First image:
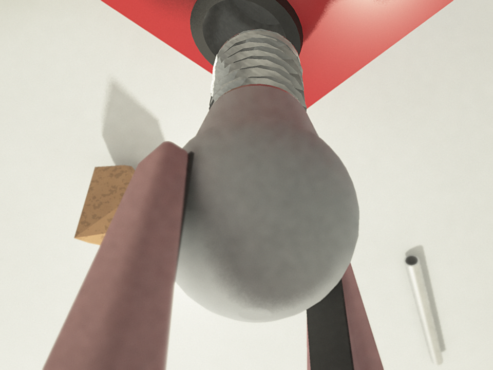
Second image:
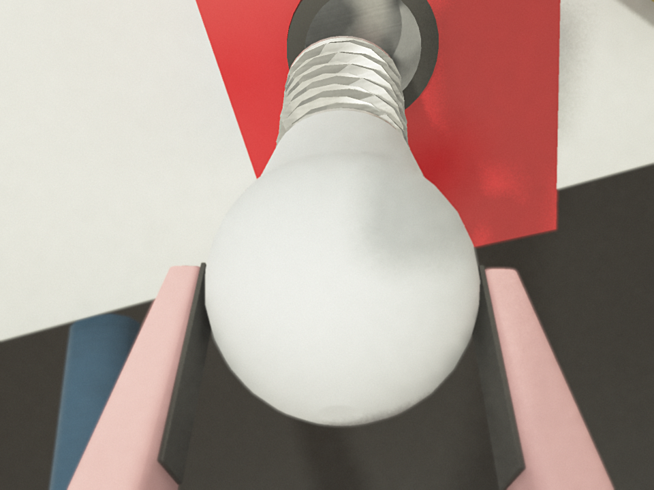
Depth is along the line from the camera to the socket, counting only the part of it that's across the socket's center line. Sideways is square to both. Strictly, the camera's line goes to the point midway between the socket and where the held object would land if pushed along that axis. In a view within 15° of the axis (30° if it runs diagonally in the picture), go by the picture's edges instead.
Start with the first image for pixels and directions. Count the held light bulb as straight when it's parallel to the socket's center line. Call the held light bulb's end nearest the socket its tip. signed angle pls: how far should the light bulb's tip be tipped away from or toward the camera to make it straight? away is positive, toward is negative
-13.7°
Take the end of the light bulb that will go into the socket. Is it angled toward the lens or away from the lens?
Away from the lens
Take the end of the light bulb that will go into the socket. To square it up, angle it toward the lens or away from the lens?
Toward the lens
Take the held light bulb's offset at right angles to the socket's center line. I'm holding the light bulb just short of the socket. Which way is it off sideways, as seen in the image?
Right.
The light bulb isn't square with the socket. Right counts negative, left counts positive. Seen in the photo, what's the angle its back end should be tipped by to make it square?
11.6°
